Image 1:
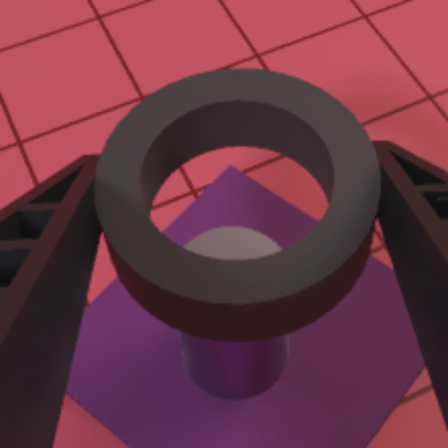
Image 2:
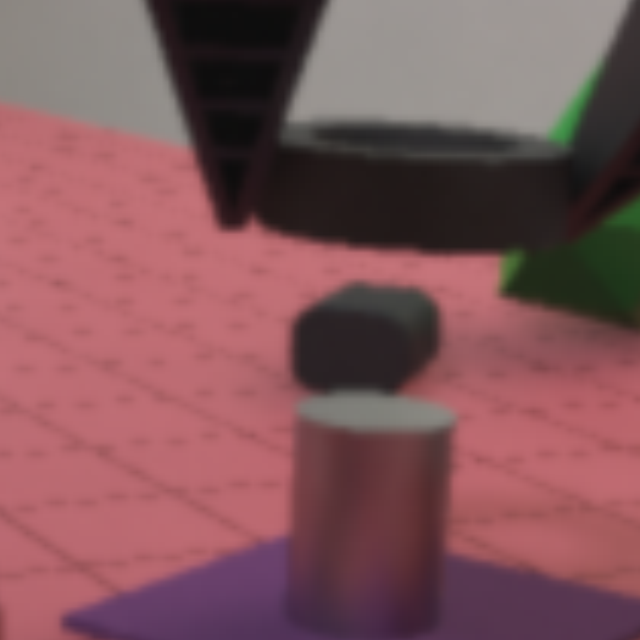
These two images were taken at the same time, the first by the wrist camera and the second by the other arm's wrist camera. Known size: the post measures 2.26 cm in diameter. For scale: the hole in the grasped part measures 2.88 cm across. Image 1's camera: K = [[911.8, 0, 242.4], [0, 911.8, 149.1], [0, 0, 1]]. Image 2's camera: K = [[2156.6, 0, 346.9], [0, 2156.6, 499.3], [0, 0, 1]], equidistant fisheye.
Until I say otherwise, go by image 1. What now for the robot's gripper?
Move the grasped part 4.6 mm farther from the camera. Then push it straight on.
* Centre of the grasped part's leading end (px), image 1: (239, 219)
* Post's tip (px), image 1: (230, 278)
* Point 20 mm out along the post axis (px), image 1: (226, 218)
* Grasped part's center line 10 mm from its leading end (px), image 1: (237, 183)
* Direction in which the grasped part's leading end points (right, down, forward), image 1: [0.03, 0.60, 0.80]
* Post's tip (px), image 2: (375, 411)
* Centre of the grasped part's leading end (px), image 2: (409, 228)
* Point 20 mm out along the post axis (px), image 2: (384, 269)
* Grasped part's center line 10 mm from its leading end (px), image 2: (413, 154)
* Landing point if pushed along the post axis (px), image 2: (396, 419)
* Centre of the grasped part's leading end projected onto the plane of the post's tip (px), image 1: (243, 299)
